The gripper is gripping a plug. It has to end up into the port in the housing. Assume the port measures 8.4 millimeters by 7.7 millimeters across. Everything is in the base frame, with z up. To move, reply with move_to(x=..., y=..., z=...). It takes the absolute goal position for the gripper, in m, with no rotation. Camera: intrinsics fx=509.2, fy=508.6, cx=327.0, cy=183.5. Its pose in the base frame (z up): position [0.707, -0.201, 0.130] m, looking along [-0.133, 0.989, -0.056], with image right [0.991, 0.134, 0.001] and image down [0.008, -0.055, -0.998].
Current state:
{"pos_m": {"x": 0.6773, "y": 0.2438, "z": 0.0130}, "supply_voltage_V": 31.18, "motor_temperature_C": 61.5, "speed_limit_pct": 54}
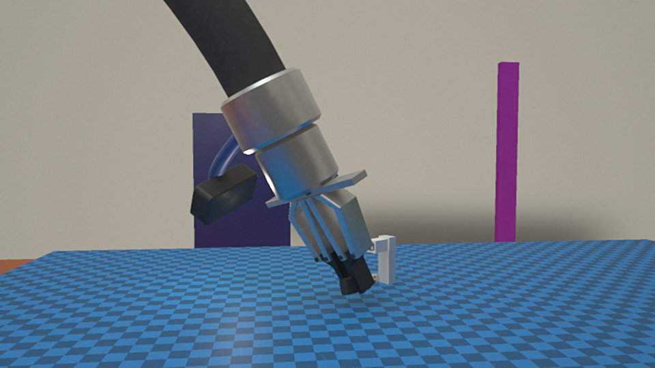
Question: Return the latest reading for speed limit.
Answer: 54%
